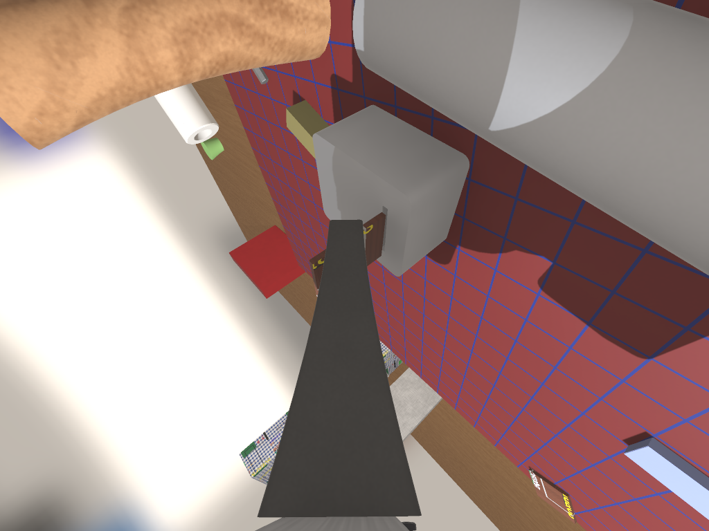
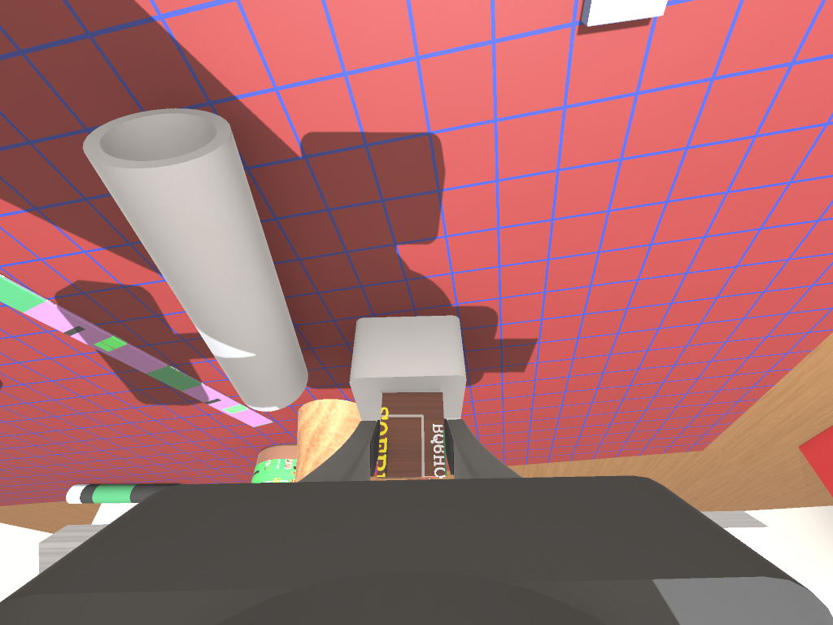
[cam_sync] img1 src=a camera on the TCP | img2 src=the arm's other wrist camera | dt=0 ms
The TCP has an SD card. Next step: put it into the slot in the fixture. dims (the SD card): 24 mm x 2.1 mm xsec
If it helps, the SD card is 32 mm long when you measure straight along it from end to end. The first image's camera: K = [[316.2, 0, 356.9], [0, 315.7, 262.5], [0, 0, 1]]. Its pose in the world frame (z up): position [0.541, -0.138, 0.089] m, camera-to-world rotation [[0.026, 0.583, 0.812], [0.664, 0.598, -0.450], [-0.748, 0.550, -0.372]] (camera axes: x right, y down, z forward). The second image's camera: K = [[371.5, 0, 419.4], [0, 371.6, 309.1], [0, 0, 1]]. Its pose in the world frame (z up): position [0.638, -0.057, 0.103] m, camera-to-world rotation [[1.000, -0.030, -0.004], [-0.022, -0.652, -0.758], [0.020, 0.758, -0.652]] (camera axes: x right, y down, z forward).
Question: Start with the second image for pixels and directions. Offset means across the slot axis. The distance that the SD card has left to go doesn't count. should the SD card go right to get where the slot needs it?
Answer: no
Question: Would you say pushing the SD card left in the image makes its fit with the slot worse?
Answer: No
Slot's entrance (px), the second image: (410, 390)
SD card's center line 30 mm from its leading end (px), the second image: (412, 471)
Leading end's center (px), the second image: (412, 393)
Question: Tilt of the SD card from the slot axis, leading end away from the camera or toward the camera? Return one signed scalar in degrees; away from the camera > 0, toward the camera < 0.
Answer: 0
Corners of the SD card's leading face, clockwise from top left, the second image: (382, 392), (442, 392), (442, 394), (382, 394)
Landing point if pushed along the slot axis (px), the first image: (384, 233)
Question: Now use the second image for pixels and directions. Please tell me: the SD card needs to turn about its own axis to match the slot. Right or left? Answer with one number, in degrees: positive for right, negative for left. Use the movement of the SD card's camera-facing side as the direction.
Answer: -1
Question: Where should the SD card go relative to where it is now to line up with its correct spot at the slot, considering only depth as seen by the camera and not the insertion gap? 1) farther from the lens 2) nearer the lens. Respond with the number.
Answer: 1
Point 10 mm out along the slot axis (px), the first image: (364, 244)
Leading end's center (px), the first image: (381, 235)
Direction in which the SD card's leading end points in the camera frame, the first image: [0.75, -0.54, 0.38]
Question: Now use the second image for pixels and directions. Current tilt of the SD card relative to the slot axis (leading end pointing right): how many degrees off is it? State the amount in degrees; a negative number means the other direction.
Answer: 1
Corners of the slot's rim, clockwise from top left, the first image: (382, 205), (387, 209), (384, 251), (380, 248)
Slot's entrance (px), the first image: (383, 230)
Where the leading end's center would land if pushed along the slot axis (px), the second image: (412, 389)
